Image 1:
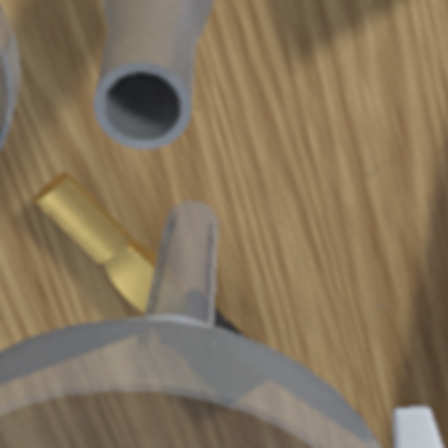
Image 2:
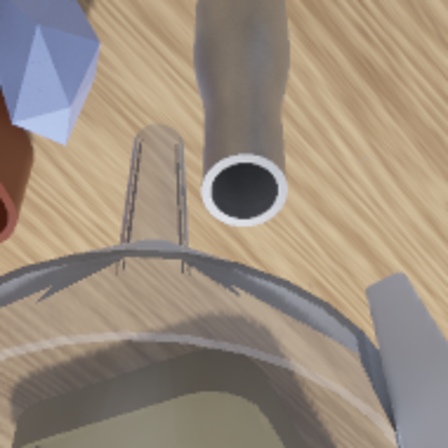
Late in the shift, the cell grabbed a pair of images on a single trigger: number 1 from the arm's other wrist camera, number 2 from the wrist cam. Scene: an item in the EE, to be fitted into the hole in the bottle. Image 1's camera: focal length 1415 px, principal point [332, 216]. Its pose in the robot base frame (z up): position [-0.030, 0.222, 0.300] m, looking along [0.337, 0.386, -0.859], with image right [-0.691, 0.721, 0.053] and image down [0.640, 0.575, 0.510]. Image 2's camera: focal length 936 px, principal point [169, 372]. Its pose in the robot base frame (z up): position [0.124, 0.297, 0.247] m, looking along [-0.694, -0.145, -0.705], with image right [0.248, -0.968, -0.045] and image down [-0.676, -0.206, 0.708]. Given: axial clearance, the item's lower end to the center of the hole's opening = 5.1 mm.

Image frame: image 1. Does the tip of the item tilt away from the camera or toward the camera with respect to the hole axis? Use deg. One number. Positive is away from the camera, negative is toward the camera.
-1
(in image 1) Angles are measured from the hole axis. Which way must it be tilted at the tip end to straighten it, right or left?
left
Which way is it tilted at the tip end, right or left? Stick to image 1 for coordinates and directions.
right
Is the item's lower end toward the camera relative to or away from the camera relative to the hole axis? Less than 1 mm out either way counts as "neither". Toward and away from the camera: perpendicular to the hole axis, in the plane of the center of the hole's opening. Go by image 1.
away
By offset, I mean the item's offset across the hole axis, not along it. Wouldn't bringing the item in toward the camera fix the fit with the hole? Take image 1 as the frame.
Yes
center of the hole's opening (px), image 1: [142, 106]
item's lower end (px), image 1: [192, 223]
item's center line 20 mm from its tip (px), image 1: [181, 303]
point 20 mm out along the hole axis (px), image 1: [132, 177]
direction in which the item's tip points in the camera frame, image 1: [-0.01, -0.51, 0.86]
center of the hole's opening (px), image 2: [244, 191]
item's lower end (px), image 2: [158, 146]
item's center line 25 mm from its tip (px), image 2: [154, 249]
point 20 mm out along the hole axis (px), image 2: [245, 272]
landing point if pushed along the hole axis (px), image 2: [160, 128]
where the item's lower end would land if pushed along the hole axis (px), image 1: [193, 204]
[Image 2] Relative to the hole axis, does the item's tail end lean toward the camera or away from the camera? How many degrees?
toward, 1°
